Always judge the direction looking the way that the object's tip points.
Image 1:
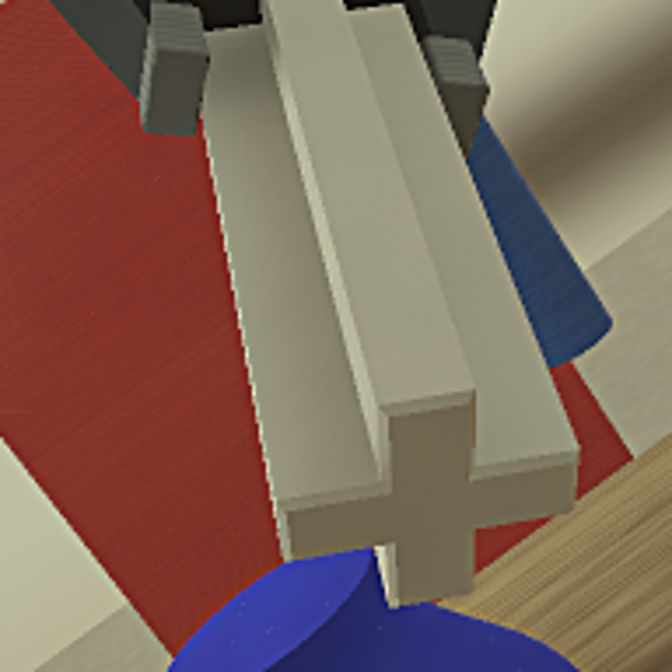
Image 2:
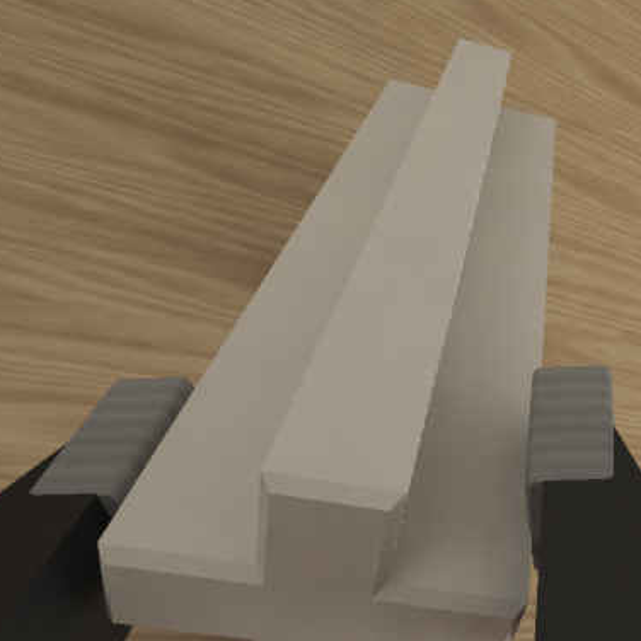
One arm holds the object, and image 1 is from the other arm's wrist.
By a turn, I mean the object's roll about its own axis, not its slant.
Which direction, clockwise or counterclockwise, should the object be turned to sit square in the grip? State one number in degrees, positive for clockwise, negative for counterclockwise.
-17
